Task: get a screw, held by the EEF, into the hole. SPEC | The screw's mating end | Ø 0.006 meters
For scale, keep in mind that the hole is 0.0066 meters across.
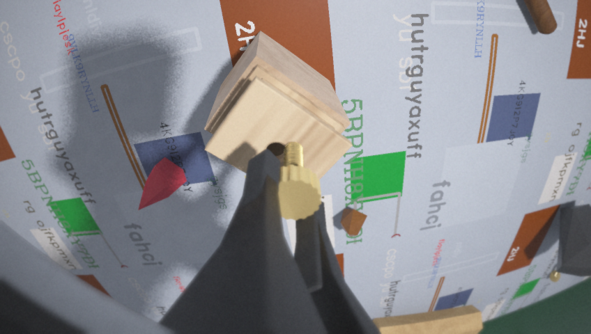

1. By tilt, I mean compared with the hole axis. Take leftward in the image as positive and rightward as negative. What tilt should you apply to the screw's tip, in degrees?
4°
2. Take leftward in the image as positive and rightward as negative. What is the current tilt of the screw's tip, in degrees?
-4°
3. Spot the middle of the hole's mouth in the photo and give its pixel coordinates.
(275,152)
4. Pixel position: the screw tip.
(293,149)
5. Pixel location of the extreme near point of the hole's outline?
(275,143)
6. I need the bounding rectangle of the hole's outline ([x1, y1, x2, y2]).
[265, 143, 286, 161]
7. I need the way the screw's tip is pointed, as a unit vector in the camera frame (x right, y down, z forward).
[0.00, -0.61, 0.79]
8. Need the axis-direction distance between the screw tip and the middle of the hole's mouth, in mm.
0.4 mm
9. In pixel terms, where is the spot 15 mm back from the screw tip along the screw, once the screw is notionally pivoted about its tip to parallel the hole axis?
(297,177)
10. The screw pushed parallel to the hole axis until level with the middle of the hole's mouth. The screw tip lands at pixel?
(293,148)
